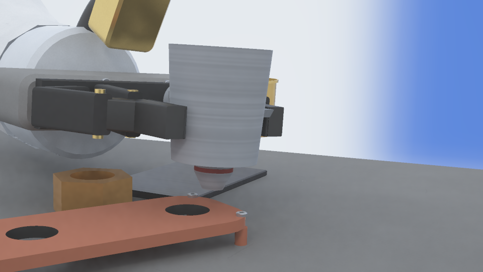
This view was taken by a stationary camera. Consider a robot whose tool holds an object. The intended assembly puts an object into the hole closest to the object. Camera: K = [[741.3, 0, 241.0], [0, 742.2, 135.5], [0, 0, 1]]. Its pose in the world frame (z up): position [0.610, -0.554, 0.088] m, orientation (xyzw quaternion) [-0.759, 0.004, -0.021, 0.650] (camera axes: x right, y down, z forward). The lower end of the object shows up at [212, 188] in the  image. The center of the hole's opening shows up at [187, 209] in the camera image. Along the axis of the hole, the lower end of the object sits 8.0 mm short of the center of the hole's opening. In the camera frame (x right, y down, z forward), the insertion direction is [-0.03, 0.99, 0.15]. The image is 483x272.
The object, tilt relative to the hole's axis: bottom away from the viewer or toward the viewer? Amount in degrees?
2° toward

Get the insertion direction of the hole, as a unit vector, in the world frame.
[0.00, 0.00, -1.00]

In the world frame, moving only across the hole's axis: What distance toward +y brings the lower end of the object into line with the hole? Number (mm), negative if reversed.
-4.6

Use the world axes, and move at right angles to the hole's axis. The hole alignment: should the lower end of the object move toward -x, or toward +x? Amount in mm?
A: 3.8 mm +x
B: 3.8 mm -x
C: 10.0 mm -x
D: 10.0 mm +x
C

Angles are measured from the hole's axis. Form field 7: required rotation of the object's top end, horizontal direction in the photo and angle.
Left, 2°

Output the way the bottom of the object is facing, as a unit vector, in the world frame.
[-0.04, -0.04, -1.00]
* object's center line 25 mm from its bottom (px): [216, 128]
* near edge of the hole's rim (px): [187, 215]
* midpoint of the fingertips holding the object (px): [228, 122]
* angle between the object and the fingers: 90°
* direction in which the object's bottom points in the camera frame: [-0.06, 0.99, 0.11]
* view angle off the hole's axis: 75°
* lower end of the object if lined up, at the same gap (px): [187, 190]
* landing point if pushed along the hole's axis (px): [212, 207]
